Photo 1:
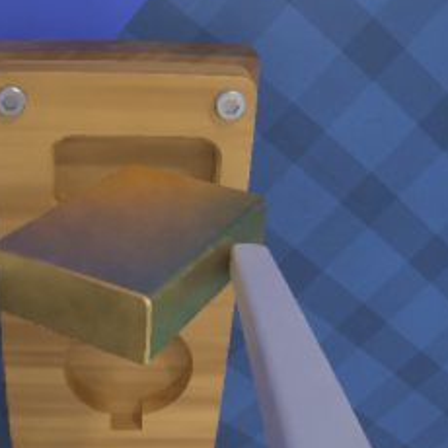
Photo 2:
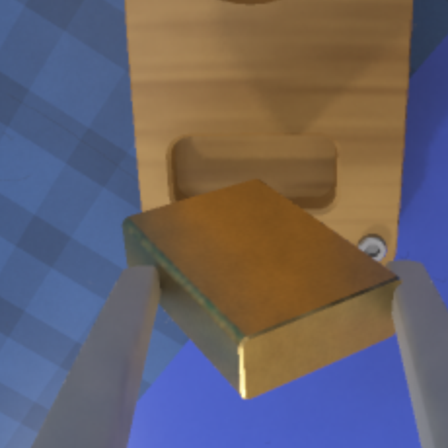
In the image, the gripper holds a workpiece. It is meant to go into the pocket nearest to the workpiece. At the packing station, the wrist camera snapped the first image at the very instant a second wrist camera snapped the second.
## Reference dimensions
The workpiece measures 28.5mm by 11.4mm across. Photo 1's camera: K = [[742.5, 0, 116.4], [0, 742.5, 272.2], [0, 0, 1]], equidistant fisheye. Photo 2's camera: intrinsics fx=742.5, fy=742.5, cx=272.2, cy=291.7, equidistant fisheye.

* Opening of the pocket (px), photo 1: (134,177)
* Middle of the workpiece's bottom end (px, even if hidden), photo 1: (194,206)
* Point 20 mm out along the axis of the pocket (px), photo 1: (137,223)
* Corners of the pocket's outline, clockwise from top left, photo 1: (52,138), (219,142), (212,214), (53,211)
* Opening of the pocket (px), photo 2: (254,175)
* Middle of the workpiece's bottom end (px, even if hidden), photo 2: (195,223)
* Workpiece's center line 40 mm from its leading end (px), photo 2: (323,335)
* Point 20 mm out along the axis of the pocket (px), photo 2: (251,219)
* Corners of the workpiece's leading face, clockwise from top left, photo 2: (122,219), (258,178), (259,227), (129,270)
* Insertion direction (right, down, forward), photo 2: [0.00, -0.53, 0.85]
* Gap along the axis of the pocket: 17.2 mm
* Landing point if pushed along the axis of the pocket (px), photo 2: (202,185)
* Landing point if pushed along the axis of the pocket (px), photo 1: (186,168)
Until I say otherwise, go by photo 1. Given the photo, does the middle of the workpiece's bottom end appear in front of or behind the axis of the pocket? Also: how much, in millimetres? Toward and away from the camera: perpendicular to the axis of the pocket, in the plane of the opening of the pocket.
In front, 0.4 mm
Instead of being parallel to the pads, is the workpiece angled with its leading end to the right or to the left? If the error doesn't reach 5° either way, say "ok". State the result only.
Right
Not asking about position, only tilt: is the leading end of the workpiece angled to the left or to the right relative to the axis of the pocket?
Right
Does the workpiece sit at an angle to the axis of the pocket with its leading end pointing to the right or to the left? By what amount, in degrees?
Right, 32°
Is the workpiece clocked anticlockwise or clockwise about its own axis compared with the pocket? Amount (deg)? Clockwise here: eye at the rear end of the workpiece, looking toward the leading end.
Anticlockwise, 1°
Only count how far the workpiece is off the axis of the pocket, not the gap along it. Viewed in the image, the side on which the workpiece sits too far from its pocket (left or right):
Right
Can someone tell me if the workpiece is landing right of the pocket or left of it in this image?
It's landing right of it.
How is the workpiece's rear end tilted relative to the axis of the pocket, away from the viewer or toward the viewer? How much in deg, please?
Toward, 8°
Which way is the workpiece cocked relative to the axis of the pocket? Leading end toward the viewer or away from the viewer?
Away
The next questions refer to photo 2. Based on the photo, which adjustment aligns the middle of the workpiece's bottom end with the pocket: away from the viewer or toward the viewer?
Toward
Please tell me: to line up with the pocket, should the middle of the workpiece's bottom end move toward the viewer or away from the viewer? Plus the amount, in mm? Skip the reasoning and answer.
Toward, 3.7 mm
